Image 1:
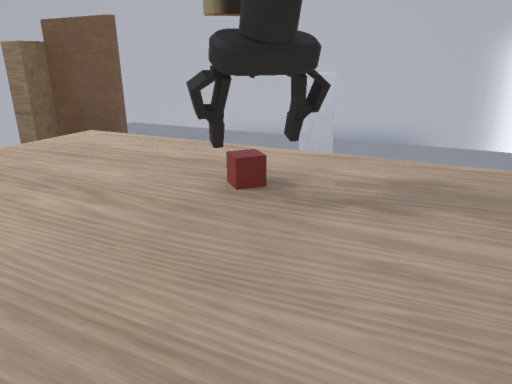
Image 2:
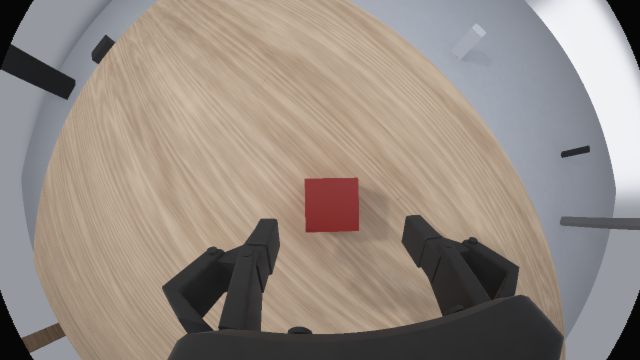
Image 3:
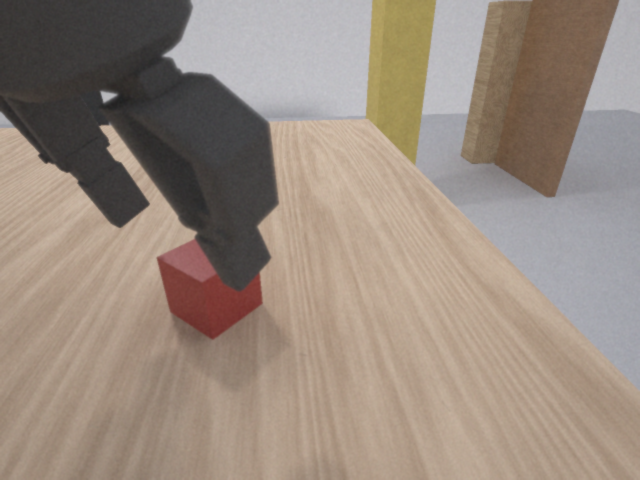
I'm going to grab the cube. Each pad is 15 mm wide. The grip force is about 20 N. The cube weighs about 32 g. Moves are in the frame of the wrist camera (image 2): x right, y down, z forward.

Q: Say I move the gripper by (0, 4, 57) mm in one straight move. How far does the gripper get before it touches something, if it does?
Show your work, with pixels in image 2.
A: Path of the gripper's tip: (343, 233) to (334, 220)
Height above the table: 49 mm to -8 mm
After 46 mm, a finger hits the table at (380, 230).
Answer: About 46 mm
